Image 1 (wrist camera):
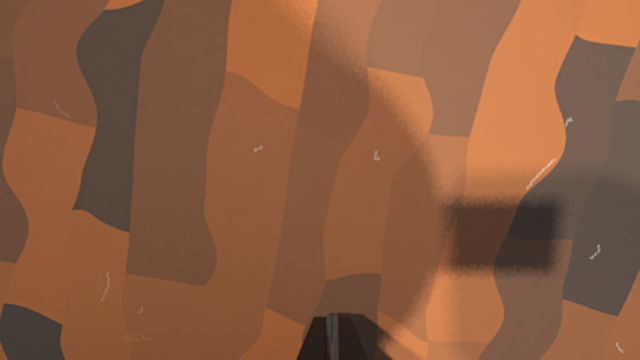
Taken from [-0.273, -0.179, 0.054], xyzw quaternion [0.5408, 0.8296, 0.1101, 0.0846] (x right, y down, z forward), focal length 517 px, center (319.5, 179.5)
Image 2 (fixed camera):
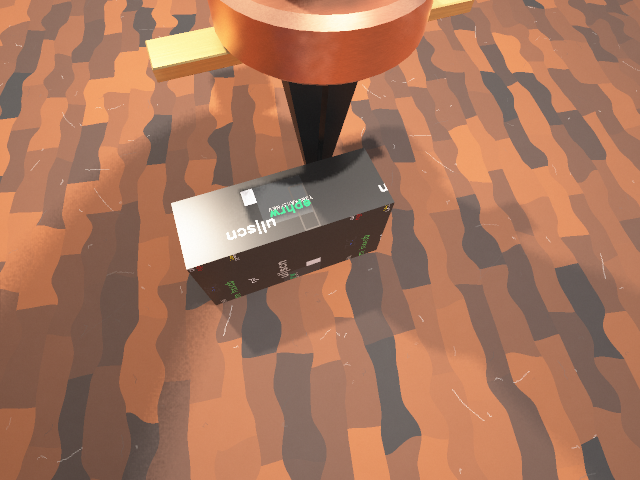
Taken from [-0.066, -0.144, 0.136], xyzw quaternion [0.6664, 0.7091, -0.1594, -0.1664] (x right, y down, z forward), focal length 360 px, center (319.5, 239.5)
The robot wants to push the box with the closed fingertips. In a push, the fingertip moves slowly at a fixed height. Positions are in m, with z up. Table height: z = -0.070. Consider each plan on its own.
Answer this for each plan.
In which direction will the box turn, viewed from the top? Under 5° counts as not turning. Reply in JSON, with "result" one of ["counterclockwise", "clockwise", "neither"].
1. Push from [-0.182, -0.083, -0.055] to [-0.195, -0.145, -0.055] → {"result": "counterclockwise"}
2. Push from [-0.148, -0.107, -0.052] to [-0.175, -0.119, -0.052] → {"result": "counterclockwise"}
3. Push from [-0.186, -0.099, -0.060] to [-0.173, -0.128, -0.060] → {"result": "neither"}
